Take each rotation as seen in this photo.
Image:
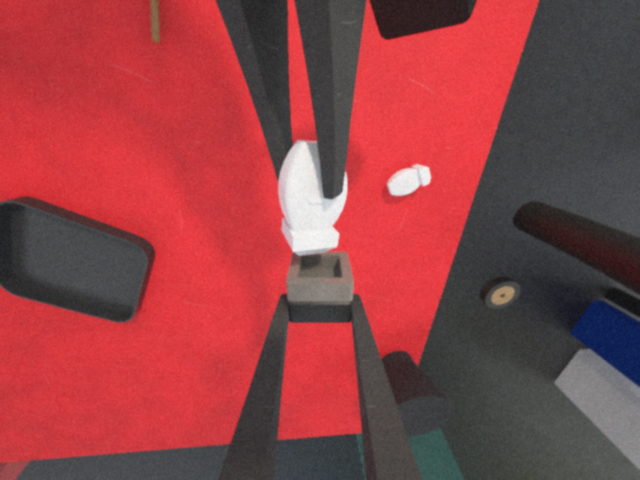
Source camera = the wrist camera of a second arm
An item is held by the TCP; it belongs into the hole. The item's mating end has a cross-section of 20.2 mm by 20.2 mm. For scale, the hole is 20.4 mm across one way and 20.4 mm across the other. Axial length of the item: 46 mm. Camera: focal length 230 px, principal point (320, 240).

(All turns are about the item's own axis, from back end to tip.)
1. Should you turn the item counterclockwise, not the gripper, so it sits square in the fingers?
yes
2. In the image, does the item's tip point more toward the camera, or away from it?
away
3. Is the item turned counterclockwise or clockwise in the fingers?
clockwise
